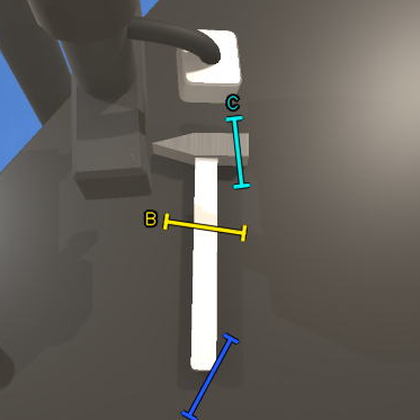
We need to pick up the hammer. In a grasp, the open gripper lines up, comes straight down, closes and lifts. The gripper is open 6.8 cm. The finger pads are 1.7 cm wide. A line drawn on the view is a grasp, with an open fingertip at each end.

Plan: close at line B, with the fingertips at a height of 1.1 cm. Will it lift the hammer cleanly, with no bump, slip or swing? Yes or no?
Yes
